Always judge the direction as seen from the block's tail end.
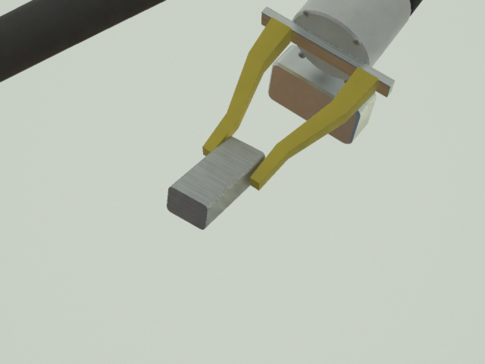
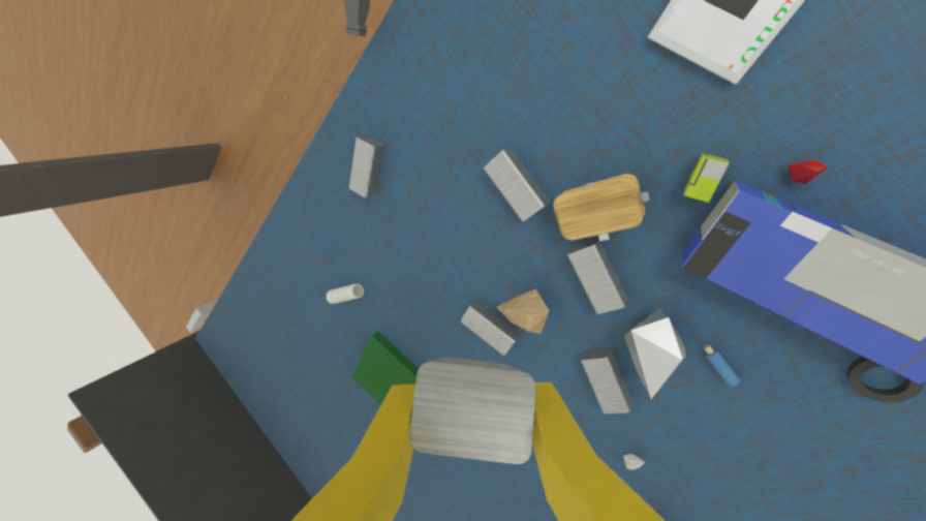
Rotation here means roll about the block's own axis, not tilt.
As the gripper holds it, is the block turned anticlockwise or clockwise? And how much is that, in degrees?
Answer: Clockwise, 7°

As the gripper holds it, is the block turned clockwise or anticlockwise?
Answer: Clockwise
